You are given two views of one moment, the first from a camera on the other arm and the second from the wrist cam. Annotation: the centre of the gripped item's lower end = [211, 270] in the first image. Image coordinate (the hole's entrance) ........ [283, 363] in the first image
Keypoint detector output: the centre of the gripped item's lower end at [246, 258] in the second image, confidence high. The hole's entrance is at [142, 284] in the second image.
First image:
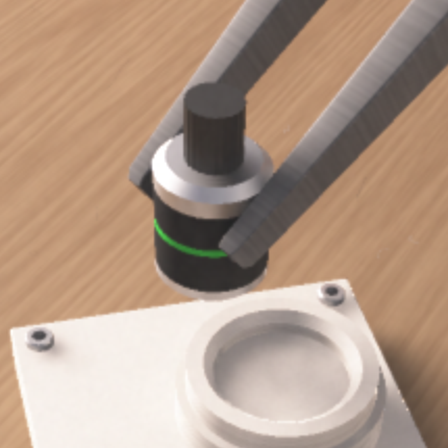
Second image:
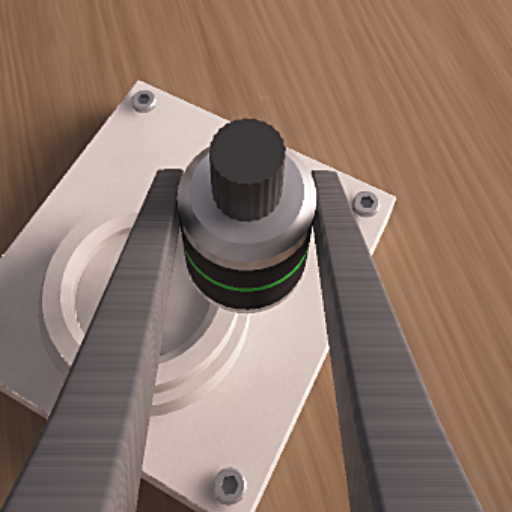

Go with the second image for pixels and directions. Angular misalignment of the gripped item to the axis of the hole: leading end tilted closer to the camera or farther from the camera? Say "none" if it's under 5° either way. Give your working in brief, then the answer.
If it were straight, the gripped item would be seen about 23° from end-on
It's seen about 23° from end-on
Its rear end leans 23 - 23 = 0°
Answer: none

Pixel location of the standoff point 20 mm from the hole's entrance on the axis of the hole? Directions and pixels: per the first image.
[289, 287]

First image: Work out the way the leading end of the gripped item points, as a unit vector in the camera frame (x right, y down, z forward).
[-0.07, 0.65, 0.76]

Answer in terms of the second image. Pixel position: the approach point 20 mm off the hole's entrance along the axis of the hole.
[129, 242]

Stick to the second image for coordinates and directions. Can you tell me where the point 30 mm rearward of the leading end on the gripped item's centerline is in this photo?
[247, 180]

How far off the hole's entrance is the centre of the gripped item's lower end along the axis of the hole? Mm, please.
11.2 mm

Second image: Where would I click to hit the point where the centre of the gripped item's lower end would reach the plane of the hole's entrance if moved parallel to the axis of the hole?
[245, 280]

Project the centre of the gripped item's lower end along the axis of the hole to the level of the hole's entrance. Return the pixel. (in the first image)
[210, 311]
